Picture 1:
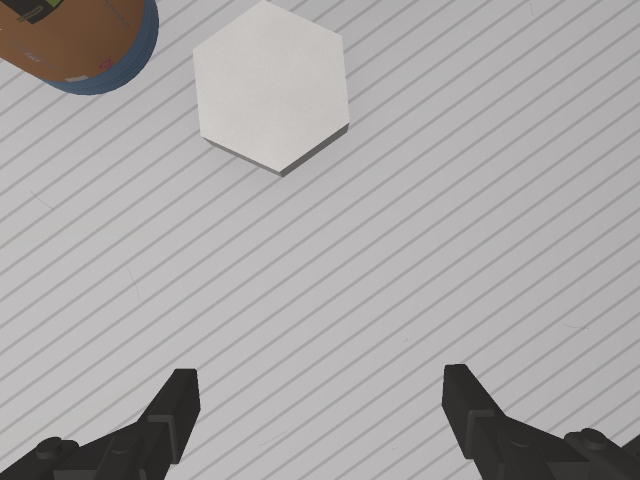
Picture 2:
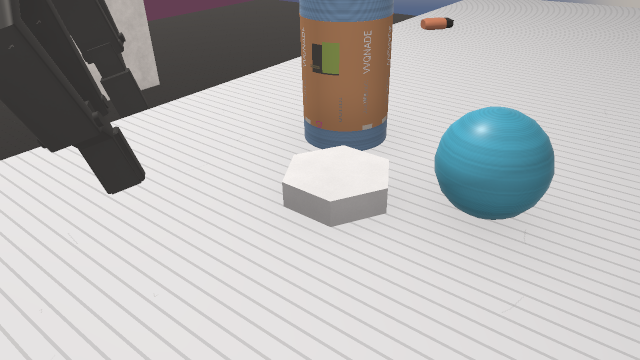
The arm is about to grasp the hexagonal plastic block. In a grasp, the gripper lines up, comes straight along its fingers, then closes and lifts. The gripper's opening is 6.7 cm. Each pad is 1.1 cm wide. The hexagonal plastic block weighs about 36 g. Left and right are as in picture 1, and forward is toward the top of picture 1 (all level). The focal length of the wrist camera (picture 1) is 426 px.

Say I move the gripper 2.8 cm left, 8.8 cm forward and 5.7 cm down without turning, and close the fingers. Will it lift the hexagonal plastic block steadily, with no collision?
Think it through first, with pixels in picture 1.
Open fingertips: (169, 123) and (334, 121)
Their height above the table: -0.3 cm
Way in: a finger hits the hexagonal plastic block at (337, 130).
Answer: No
